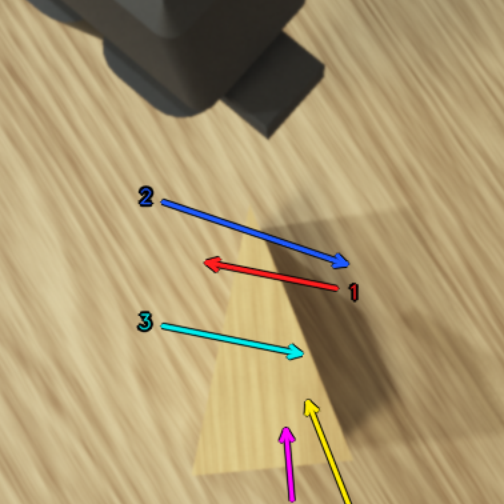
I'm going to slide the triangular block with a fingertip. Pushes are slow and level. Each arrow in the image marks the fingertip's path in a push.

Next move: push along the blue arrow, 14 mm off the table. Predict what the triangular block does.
It slides, and turns clockwise by about 50° (seen from above).

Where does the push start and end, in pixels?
From (163, 202) to (345, 264)
